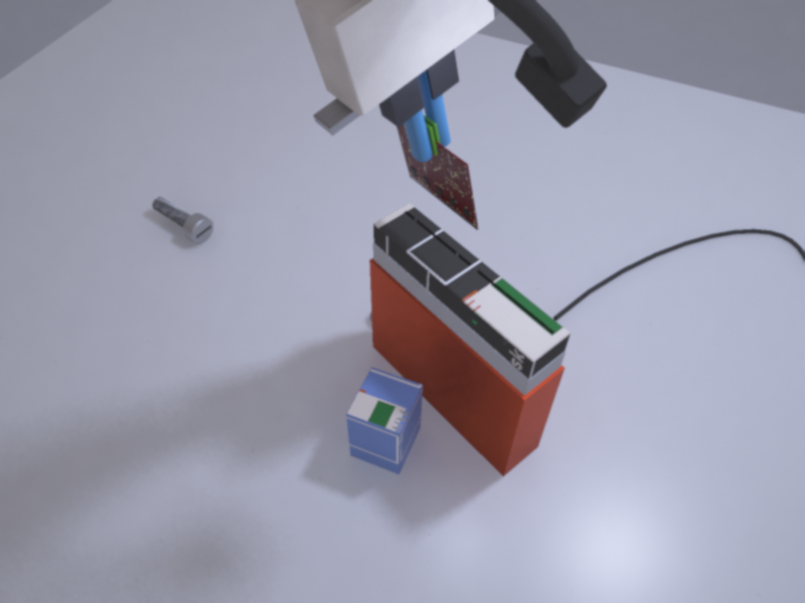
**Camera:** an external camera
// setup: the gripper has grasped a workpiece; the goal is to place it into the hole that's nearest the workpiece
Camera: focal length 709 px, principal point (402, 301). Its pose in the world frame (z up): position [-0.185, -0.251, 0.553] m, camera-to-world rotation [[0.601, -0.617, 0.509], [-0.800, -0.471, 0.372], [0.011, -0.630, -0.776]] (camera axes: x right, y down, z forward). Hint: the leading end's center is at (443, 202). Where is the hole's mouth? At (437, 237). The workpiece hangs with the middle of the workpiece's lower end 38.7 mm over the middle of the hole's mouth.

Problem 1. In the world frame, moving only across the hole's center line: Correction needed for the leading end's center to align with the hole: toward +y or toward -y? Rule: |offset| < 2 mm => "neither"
+y

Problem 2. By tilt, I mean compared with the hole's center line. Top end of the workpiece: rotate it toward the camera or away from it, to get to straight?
Away

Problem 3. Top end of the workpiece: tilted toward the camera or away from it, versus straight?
Toward

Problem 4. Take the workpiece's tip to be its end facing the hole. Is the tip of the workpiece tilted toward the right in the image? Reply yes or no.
yes

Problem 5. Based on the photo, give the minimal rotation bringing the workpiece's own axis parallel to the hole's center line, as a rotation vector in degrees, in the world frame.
[5, 13, 0]

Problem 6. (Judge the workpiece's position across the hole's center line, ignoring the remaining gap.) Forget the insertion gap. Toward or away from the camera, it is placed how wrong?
Too much toward the camera

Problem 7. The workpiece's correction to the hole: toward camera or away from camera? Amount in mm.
Away from camera, 2.5 mm.

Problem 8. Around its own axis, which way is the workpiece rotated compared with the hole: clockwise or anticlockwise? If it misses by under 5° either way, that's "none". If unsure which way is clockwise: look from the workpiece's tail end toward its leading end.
none

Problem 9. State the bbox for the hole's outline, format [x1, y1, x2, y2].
[404, 211, 472, 265]

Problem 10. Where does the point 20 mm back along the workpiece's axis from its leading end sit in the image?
(439, 184)

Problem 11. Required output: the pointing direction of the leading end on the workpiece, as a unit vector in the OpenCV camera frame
[0.19, 0.52, 0.84]

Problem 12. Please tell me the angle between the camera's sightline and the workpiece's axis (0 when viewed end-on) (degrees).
40

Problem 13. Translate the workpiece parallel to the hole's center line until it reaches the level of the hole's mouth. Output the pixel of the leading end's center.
(440, 240)

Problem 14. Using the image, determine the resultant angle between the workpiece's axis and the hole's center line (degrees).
14
